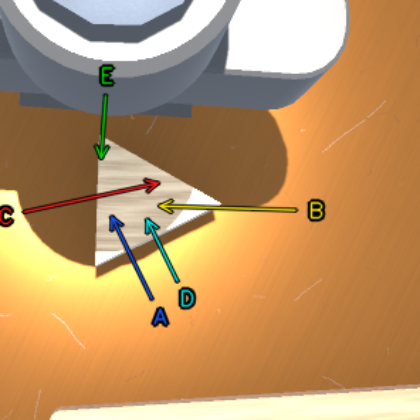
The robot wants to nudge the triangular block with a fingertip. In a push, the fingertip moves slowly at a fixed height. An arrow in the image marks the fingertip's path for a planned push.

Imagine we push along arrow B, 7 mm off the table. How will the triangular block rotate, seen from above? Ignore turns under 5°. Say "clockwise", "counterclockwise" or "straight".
straight
